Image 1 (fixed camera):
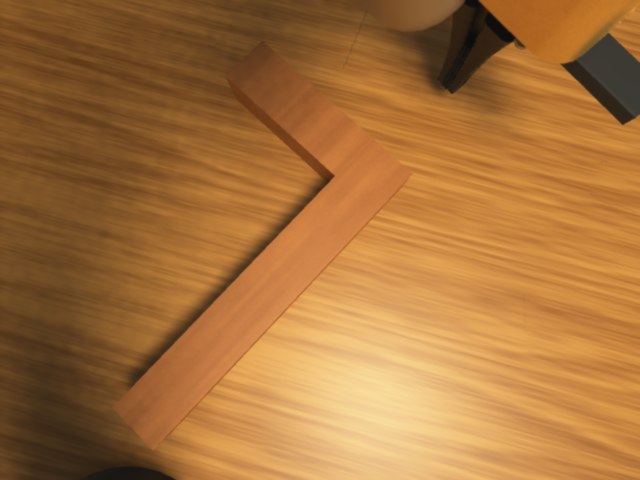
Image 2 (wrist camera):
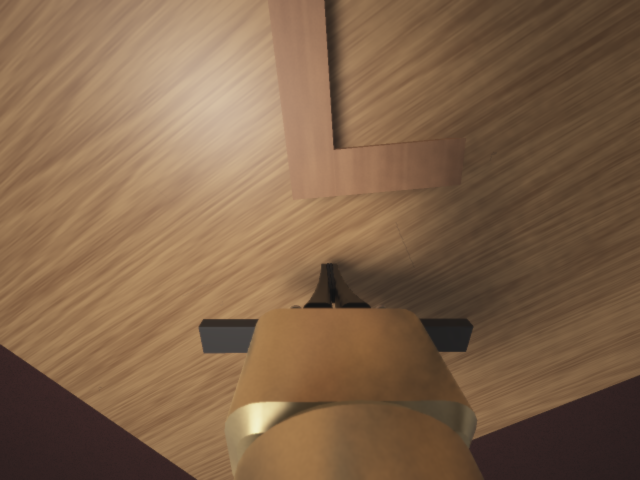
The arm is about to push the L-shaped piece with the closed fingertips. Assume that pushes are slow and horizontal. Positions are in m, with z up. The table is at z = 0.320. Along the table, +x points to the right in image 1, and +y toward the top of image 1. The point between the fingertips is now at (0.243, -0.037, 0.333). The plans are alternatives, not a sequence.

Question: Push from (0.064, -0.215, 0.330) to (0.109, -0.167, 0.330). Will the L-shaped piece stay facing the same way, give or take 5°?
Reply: Yes

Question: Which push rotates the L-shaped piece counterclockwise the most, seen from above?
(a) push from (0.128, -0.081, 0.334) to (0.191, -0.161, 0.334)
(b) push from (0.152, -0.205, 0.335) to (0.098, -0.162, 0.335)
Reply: (a)

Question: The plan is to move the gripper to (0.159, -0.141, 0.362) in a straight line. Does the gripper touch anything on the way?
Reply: No

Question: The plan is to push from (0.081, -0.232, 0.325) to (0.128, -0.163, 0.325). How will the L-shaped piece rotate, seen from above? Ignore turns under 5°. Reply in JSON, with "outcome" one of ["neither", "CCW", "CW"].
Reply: {"outcome": "neither"}

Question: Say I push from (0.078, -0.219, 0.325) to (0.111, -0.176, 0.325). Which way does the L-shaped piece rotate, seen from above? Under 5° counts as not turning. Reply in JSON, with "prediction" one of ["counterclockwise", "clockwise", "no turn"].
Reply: {"prediction": "no turn"}

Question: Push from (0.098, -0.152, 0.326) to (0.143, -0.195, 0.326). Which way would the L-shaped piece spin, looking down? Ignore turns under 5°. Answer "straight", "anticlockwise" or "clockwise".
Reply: anticlockwise

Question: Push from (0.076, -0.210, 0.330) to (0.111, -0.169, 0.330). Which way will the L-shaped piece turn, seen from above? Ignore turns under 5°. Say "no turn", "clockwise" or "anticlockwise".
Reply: no turn

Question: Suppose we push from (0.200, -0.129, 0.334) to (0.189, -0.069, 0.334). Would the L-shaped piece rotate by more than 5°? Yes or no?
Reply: Yes

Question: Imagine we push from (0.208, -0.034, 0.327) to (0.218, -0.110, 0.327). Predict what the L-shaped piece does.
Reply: It slides, and turns clockwise by about 15° (seen from above).

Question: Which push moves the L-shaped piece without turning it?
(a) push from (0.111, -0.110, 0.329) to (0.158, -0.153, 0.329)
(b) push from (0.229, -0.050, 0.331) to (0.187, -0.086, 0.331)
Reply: (b)
